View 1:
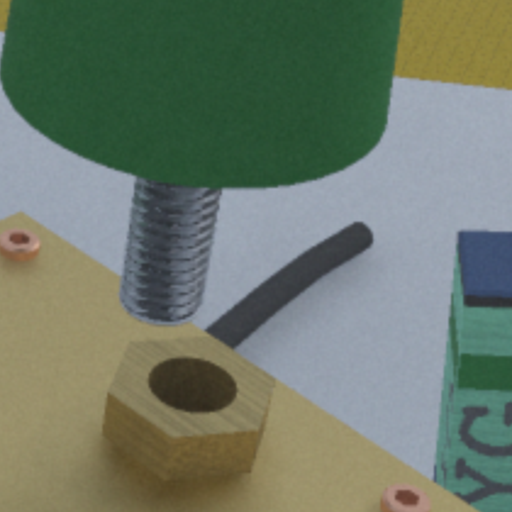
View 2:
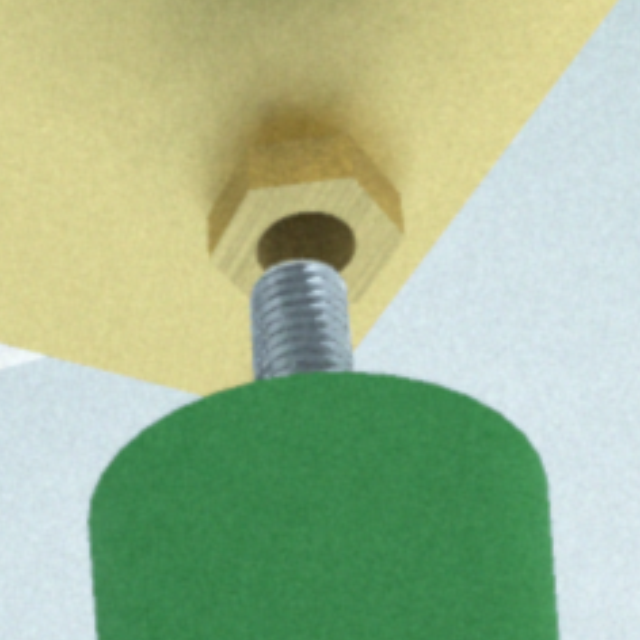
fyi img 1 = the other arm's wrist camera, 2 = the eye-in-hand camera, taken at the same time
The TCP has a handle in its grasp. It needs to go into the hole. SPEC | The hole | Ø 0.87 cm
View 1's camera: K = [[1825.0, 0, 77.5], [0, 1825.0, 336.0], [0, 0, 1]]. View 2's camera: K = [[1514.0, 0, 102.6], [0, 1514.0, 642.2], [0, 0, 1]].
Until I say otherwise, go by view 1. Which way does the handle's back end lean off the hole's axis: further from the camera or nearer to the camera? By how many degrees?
0°
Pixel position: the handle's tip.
(159, 303)
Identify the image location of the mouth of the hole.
(192, 384)
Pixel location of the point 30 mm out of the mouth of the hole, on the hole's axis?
(240, 111)
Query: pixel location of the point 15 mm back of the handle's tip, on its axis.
(181, 165)
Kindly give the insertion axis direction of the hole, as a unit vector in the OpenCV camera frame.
[-0.10, 0.80, 0.59]
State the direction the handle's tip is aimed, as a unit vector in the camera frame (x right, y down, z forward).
[-0.10, 0.80, 0.59]
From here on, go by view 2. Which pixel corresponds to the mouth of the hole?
(306, 249)
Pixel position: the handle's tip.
(297, 292)
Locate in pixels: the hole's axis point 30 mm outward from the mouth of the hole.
(328, 531)
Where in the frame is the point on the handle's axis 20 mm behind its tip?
(312, 489)
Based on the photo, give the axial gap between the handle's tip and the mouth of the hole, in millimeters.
9
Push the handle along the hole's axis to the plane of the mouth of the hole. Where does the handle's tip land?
(291, 214)
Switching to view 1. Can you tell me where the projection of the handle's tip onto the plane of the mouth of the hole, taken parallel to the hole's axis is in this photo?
(148, 380)
